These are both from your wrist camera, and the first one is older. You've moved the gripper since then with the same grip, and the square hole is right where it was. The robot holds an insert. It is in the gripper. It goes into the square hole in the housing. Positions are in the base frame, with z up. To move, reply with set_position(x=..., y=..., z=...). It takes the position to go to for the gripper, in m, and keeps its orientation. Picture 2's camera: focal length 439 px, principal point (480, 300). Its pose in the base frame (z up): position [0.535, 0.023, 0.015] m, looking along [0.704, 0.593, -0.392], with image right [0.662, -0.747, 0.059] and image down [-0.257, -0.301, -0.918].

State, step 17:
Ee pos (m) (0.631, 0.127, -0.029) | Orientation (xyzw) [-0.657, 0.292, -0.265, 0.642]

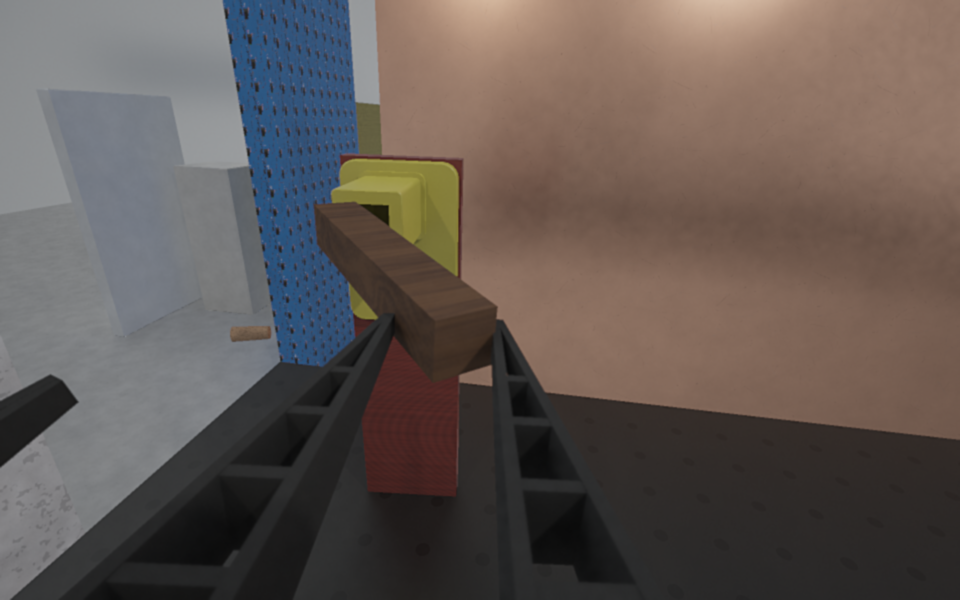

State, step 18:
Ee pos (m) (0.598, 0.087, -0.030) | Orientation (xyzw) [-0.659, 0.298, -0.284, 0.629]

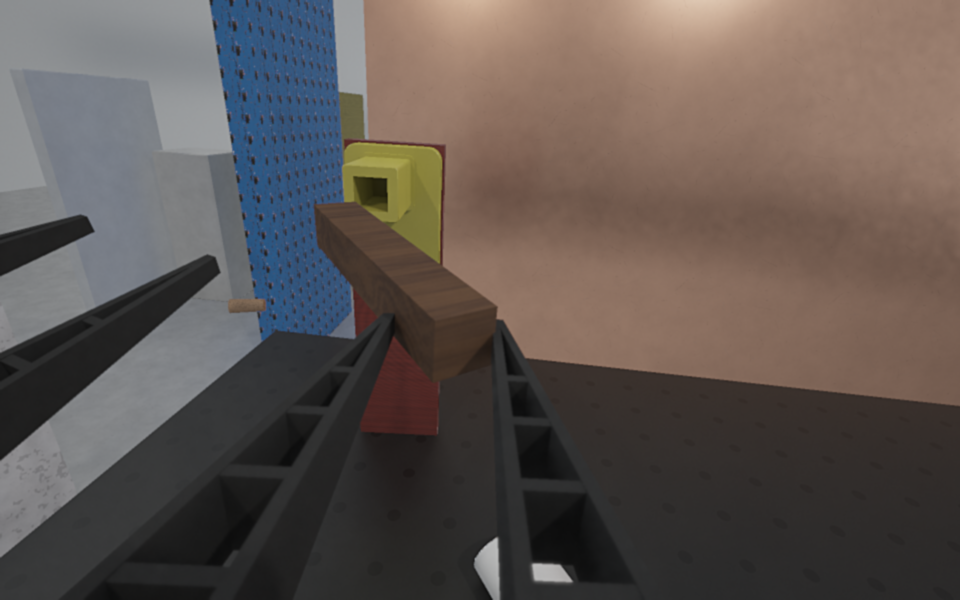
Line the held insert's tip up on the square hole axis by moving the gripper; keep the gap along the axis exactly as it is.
set_position(x=0.597, y=0.089, z=-0.031)
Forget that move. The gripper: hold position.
set_position(x=0.598, y=0.087, z=-0.030)
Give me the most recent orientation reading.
[-0.659, 0.298, -0.284, 0.629]
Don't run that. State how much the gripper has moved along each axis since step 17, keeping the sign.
(-0.033, -0.040, -0.001)
